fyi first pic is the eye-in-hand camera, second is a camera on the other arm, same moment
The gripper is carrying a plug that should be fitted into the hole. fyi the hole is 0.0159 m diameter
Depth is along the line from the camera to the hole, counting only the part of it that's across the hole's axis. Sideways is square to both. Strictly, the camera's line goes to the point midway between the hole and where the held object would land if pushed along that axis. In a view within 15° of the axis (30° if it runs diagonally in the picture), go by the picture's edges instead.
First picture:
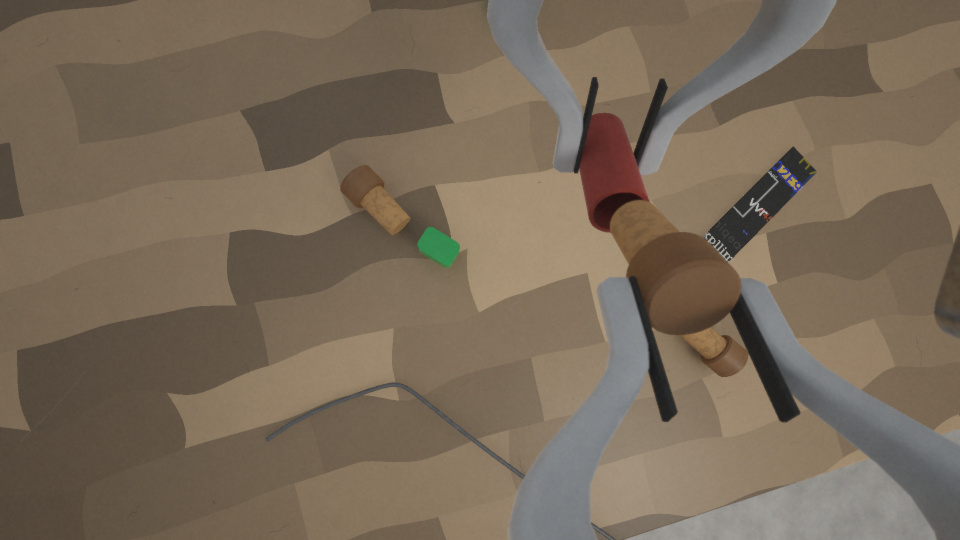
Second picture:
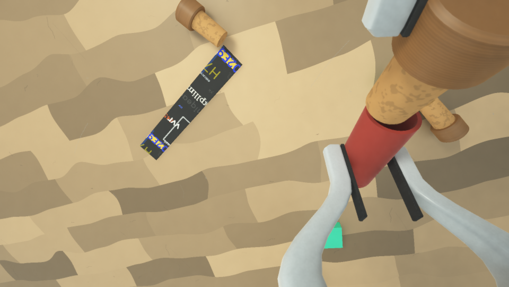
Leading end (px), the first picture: (634, 222)
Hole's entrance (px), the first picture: (618, 211)
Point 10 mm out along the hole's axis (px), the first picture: (625, 235)
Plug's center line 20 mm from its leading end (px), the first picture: (660, 257)
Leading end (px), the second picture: (388, 104)
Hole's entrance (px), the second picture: (393, 113)
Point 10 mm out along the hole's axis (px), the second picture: (408, 91)
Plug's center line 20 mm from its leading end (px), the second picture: (426, 64)
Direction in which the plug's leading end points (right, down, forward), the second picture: [0.09, 0.33, 0.94]
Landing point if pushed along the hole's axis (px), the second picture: (382, 113)
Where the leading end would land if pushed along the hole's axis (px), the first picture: (631, 211)

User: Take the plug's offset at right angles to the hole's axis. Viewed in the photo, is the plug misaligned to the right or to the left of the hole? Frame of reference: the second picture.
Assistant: Left

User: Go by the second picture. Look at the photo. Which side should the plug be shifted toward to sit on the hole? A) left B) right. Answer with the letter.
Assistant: B

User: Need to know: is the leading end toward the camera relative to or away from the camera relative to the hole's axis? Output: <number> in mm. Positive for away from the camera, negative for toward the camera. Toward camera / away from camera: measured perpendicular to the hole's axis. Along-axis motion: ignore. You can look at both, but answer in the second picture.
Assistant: -2.5

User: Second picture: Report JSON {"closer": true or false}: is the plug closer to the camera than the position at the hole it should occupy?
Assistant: {"closer": true}

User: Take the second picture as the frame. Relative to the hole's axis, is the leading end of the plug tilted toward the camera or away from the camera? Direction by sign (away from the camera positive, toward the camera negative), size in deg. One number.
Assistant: 15

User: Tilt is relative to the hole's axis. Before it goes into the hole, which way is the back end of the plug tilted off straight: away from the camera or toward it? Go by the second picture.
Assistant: The back end is tilted 15° toward the camera.

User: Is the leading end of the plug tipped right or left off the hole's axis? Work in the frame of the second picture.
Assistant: Left
